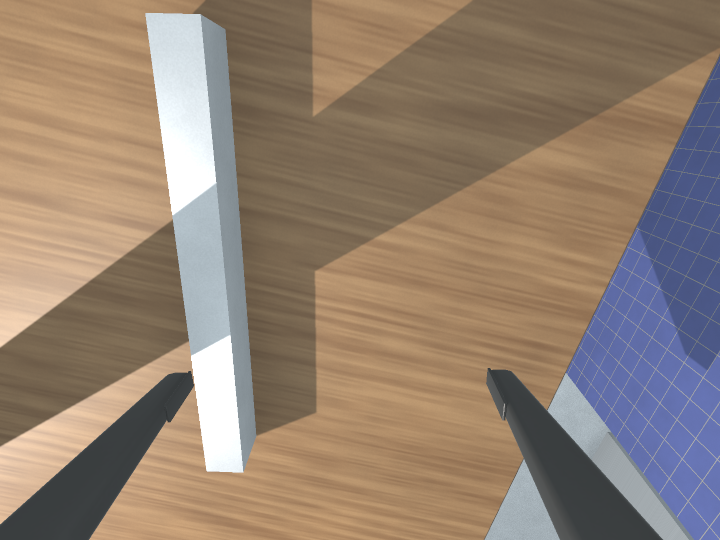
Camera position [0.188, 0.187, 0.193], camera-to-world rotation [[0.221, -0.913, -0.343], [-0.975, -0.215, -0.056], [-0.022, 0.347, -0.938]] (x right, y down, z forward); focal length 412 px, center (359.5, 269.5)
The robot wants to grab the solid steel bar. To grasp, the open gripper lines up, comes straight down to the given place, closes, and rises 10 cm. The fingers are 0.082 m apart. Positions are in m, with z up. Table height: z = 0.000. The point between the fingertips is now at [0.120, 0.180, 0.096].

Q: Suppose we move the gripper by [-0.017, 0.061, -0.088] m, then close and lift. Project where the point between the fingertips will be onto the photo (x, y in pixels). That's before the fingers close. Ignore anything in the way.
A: [221, 272]

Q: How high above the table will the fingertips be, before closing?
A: 0.008 m

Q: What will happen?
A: It's held firmly, and lifts cleanly.

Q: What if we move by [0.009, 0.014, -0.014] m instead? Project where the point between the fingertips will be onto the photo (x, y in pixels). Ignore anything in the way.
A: [303, 314]
